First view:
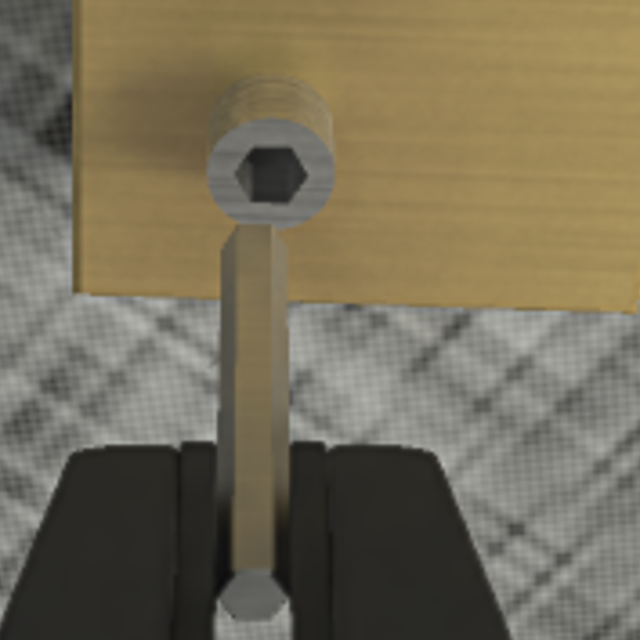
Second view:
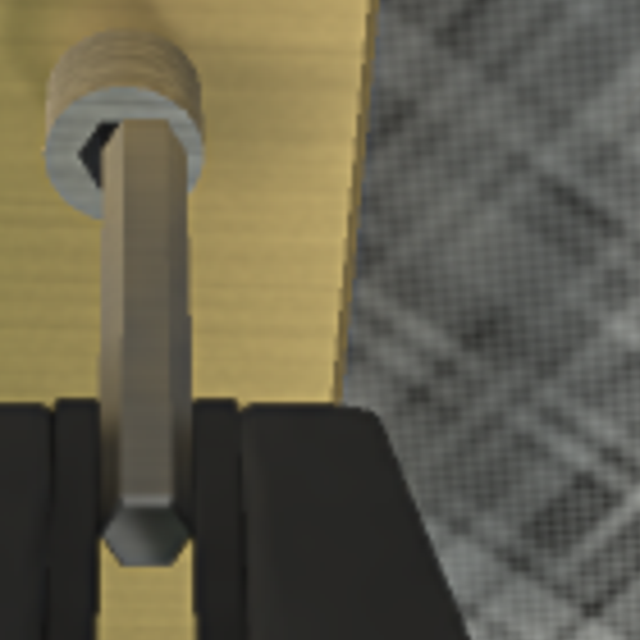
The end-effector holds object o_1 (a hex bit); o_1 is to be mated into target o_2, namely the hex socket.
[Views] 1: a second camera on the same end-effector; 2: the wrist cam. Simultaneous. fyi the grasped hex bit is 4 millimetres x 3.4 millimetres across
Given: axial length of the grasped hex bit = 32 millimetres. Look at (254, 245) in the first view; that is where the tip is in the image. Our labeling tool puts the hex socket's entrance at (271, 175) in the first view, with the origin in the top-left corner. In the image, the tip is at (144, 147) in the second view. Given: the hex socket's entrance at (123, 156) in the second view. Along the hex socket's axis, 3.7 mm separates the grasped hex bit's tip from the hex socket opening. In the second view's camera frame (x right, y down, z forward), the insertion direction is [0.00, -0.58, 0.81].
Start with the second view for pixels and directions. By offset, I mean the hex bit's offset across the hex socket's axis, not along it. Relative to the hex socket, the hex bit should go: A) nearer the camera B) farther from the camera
B
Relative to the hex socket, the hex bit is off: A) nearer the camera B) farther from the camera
A
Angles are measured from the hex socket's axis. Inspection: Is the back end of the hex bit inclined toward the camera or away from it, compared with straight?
The back end is inclined 3° toward the camera.
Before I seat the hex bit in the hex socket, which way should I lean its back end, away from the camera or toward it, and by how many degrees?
Away from the camera, by 3 degrees.
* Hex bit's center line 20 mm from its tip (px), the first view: (253, 453)
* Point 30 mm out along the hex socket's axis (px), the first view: (274, 468)
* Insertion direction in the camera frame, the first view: [0.00, -0.58, 0.81]
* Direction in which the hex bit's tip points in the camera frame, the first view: [0.00, -0.62, 0.78]
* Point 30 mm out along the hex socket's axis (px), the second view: (119, 536)
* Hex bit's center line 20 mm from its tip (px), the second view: (145, 375)
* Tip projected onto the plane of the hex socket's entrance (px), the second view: (144, 108)
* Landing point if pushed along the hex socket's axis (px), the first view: (254, 213)
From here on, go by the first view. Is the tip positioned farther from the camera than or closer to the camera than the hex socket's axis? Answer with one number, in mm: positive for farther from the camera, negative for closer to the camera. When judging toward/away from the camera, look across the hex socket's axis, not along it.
2.7
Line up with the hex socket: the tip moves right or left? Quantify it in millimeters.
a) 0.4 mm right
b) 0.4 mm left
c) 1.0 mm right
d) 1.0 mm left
c
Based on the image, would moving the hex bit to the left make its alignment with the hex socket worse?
Yes
